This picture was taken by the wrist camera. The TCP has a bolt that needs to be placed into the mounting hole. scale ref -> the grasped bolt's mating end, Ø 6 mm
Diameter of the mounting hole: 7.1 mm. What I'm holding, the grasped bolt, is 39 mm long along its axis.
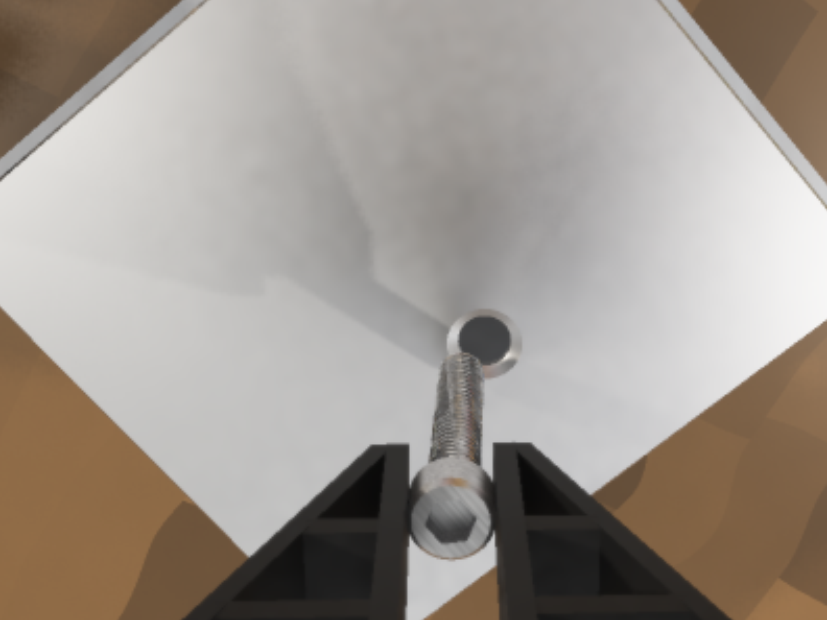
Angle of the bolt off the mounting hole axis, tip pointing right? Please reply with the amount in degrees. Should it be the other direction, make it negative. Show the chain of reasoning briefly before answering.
Tip at (461, 372)
30 mm back along its center line: (453, 481)
If it were straight, that would be at (460, 489)
The difference has a component of 6.5 px left
At about 9.26 px/mm, that's 6.5 / 9.26 = 0.7 mm
Its tail end leans asin(0.7 / 30) = 1° that way, so its tip points right
Answer: 1
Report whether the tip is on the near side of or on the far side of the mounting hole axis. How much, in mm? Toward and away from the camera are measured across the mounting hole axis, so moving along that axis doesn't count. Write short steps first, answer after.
Tip at (461, 372), mounting hole at (484, 344)
Gap along the axis ≈ 4.1 mm
Pushed straight in, it lands at (461, 359)
Its miss has a component of 15.4 px to the far side
Scale that way ≈ 7.03 px/mm
Offset = 15.4 / 7.03 = 2.2 mm
Answer: Far side, 2.2 mm
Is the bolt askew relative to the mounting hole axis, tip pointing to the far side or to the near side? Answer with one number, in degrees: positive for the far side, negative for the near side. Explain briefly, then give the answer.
Tip at (461, 372)
30 mm back along its center line: (453, 481)
If it were straight, that would be at (460, 489)
The difference has a component of 8.1 px to the near side
At about 8.34 px/mm, that's 8.1 / 8.34 = 1.0 mm
Its tail end leans asin(1.0 / 30) = 2° that way, so its tip points to the far side
Answer: 2
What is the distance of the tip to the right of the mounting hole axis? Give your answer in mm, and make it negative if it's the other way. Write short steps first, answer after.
Tip at (461, 372), mounting hole at (484, 344)
Gap along the axis ≈ 4.1 mm
Pushed straight in, it lands at (461, 359)
Its miss has a component of 23.3 px left
Scale that way ≈ 7.59 px/mm
Offset = 23.3 / 7.59 = 3.1 mm
Answer: -3.1
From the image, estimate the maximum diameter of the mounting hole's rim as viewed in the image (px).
54 px
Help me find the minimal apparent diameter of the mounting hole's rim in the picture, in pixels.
49 px
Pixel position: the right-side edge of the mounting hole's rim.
(511, 344)
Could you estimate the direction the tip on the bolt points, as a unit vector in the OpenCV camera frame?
[0.02, -0.23, 0.97]
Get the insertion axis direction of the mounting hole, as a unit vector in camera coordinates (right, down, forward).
[0.00, -0.26, 0.97]
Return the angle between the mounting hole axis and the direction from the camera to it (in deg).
23°
